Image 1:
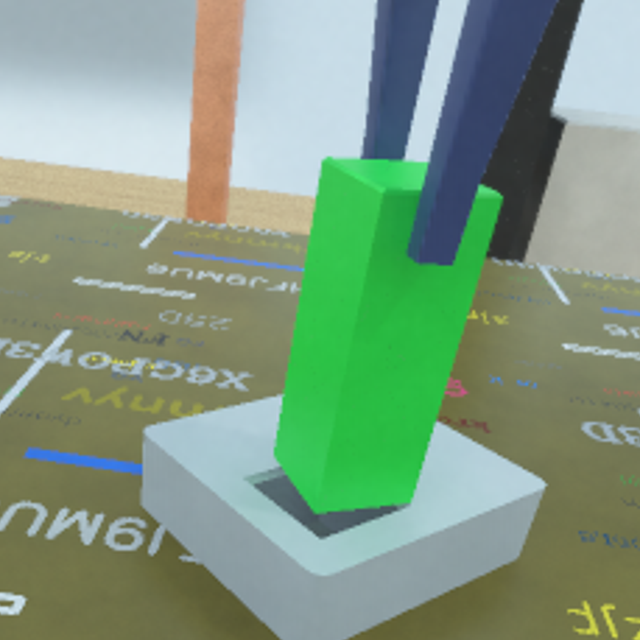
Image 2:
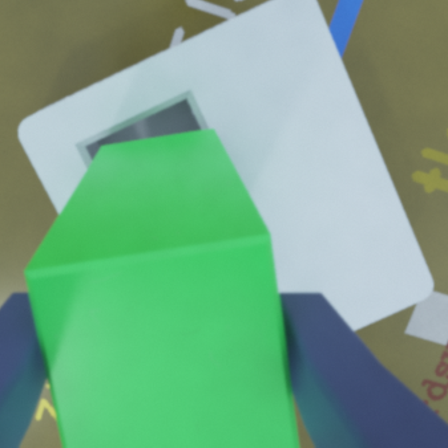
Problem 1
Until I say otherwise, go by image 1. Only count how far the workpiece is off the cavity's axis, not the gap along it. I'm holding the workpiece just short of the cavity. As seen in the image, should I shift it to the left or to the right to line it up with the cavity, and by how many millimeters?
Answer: To the left, 3.3 mm
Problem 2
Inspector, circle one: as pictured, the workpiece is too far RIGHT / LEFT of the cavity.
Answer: Right
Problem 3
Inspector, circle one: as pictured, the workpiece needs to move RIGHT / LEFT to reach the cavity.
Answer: Left
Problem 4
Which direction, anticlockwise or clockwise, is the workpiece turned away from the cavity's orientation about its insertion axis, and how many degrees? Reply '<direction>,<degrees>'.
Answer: clockwise,16
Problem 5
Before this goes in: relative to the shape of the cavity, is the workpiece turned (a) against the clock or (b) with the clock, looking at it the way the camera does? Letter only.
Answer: b
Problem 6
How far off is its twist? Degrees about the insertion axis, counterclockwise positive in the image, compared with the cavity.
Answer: -16
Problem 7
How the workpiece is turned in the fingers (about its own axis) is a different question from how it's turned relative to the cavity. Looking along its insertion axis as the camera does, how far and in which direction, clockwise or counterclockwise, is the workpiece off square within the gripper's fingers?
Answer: It's 9° counterclockwise off square in the fingers.
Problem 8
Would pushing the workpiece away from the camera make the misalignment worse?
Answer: Yes
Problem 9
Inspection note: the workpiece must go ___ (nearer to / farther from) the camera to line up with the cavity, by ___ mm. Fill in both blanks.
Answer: Nearer to, 3.3 mm
